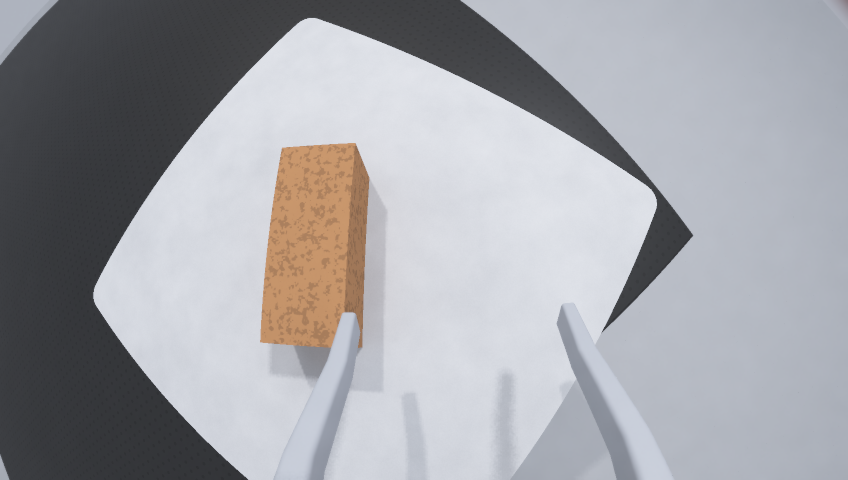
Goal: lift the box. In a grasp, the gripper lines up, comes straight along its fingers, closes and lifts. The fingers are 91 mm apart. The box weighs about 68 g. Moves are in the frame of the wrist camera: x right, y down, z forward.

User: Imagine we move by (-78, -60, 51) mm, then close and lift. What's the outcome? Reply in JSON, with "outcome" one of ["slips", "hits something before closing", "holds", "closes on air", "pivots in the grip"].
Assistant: {"outcome": "holds"}

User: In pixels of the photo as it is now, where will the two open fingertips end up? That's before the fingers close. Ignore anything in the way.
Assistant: (250, 203) and (395, 194)

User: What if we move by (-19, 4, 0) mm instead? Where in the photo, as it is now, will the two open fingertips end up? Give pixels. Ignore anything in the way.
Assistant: (318, 329) and (519, 324)

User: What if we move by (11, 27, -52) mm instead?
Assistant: (368, 435) and (629, 413)
